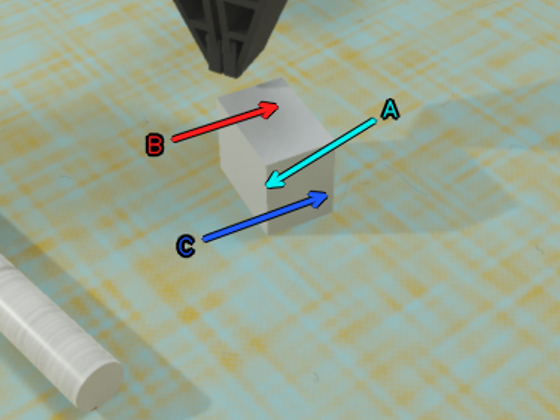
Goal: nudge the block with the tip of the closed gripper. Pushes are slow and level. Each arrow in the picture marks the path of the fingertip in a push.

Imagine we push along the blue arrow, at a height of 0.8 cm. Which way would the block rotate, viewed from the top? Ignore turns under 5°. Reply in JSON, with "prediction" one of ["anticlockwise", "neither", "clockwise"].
{"prediction": "anticlockwise"}
